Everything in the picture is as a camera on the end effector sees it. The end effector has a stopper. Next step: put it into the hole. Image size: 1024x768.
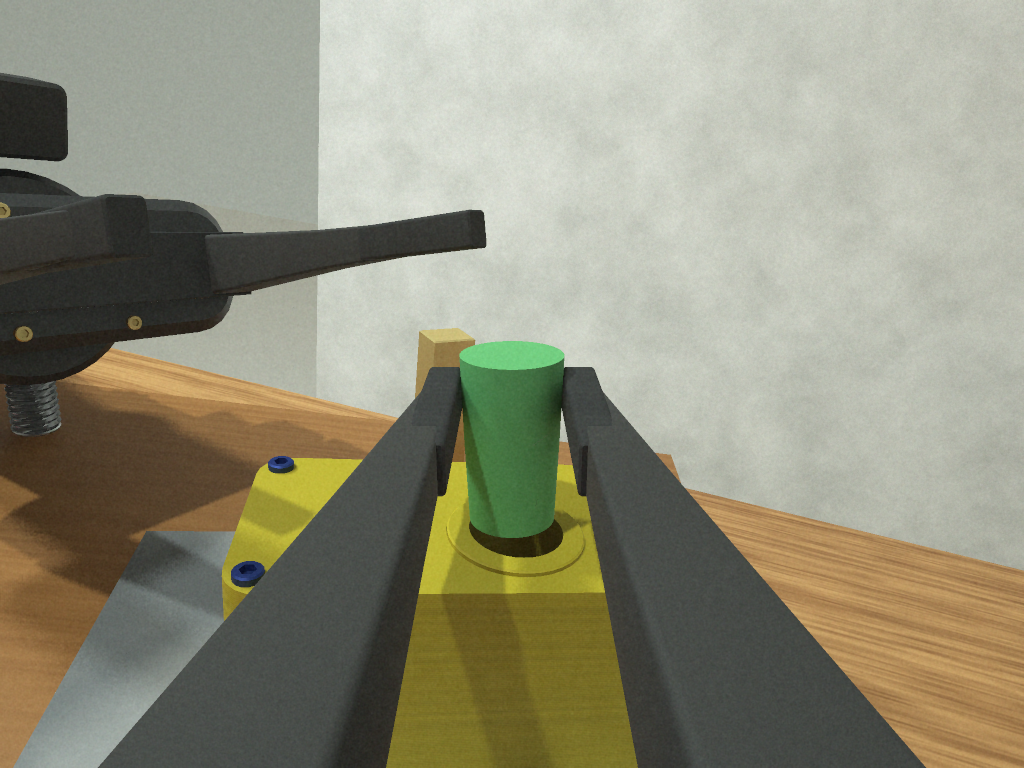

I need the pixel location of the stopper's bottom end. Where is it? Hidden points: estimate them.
(511, 516)

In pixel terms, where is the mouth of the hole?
(516, 529)

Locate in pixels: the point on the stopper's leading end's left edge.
(470, 514)

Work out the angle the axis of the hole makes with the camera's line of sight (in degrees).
57°

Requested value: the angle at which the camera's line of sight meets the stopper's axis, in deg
61°

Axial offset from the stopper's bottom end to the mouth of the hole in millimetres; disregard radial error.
2.6 mm

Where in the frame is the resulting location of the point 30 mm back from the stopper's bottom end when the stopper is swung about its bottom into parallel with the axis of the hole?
(527, 398)

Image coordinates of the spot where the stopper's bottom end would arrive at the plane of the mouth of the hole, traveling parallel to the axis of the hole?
(510, 525)

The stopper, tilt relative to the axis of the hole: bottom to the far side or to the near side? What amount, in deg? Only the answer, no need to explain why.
Near side, 3°

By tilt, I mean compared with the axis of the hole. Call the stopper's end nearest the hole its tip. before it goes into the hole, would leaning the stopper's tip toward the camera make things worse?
yes

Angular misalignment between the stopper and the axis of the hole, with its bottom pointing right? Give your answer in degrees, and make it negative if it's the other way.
6

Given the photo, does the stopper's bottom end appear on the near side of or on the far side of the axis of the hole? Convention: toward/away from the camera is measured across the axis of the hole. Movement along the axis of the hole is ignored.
Far side

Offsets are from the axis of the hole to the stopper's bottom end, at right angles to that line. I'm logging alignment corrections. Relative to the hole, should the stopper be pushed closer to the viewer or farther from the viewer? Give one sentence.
It should be pushed closer to the viewer.

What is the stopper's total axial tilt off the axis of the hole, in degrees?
7°
